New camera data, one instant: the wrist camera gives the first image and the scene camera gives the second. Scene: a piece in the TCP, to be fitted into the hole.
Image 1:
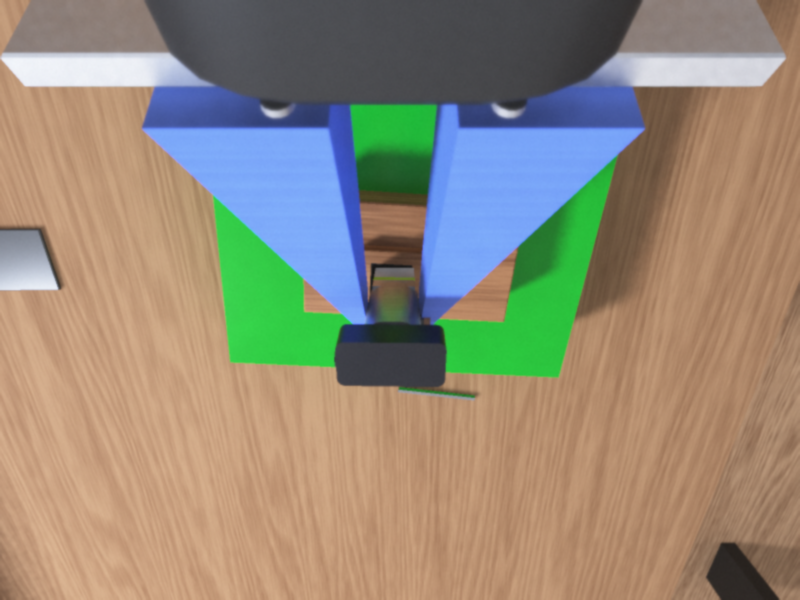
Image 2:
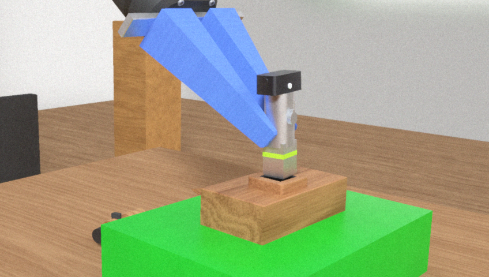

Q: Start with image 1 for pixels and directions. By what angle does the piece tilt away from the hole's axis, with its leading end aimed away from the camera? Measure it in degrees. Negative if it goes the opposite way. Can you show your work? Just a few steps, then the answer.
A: Leading end at (394, 284)
50 mm back along its center line: (392, 334)
If it were straight, that would be at (397, 337)
The difference has a component of 3.8 px closer to the camera
At about 2.49 px/mm, that's 3.8 / 2.49 = 1.5 mm
Its back end leans asin(1.5 / 50) = 2° that way, so its leading end points farther from the camera
Final answer: 2

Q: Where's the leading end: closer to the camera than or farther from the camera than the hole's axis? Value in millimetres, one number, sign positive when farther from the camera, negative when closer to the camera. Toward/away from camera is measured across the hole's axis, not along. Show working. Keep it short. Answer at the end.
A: Image 1: leading end at (394, 284), hole at (390, 283)
Image 2: leading end at (280, 175), hole at (278, 176)
Let g be the gap along the axis, d the offset away from image 1's camera, and s the offset to the right in image 1
s ≈ 2.0 mm
In image 1 it looks 0.5 mm out along the axis: 0.38 g + 0.93 d - 0.01 s = 0.5
In image 2 it looks 1.0 mm out along the axis: 0.96 g - 0.14 d + 0.23 s = 1.0
Solving: g = 0.6 mm, d = 0.3 mm
Final answer: 0.3

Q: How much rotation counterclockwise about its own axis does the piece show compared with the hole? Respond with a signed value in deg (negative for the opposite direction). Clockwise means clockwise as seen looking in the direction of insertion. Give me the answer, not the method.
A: 4

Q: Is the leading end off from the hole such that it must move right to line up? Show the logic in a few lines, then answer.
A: Leading end at (394, 284), hole at (390, 283)
Gap along the axis ≈ 0.7 mm
Pushed straight in, it lands at (394, 283)
Its miss has a component of 4.3 px right
Scale that way ≈ 2.19 px/mm
Offset = 4.3 / 2.19 = 2.0 mm
Final answer: no

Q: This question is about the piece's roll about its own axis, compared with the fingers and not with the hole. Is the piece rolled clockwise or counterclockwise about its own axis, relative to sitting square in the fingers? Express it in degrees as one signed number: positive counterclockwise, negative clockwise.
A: 0
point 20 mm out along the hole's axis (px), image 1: (391, 301)
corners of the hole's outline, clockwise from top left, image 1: (372, 264), (411, 266), (407, 301), (370, 299)
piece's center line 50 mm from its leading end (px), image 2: (279, 103)
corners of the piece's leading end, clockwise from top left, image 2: (264, 175), (277, 170), (295, 174), (283, 179)
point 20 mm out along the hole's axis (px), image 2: (279, 148)
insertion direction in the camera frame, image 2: [-0.03, 0.98, 0.21]
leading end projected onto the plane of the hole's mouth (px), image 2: (279, 175)
